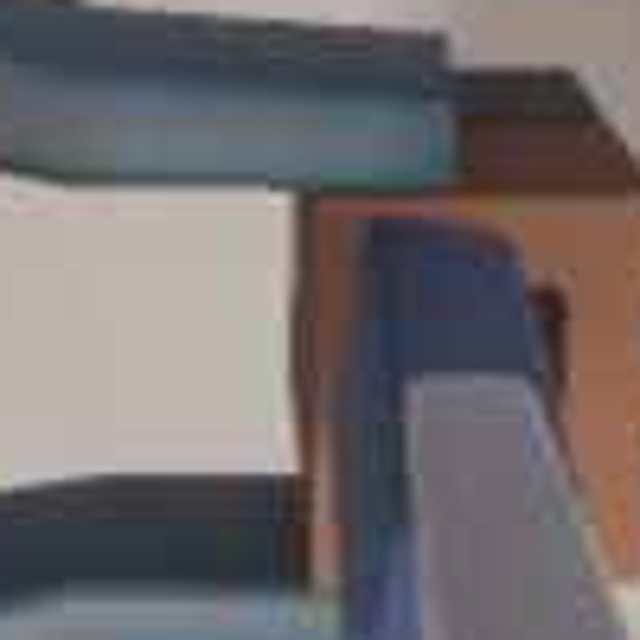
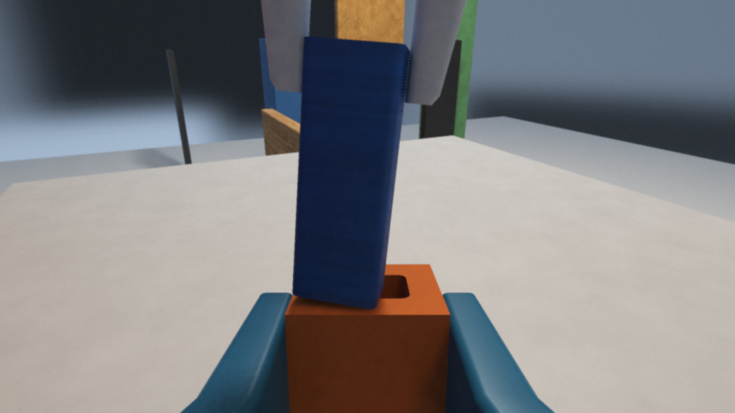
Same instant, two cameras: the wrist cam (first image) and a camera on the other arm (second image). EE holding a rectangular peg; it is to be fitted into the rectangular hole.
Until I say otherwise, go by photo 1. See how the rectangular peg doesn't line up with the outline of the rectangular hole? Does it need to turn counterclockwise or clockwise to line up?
counterclockwise
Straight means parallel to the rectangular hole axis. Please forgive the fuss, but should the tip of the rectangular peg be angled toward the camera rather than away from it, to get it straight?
No
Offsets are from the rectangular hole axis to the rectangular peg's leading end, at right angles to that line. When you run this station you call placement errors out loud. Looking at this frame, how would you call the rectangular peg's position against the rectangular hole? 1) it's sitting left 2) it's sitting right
1
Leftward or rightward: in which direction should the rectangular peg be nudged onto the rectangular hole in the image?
Rightward
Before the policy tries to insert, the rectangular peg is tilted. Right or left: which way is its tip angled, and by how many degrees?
Right, 4 degrees
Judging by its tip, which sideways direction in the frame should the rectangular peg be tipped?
Left
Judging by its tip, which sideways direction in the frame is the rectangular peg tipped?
Right
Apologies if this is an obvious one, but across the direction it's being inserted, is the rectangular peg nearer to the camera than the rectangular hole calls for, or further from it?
nearer
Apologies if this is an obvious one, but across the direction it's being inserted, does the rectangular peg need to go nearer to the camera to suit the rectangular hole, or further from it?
further
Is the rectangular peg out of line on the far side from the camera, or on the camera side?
On the camera side, 6.6 mm.
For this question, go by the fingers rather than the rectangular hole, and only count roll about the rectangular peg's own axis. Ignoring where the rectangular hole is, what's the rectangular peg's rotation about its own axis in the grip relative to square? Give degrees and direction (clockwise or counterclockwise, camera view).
11° clockwise
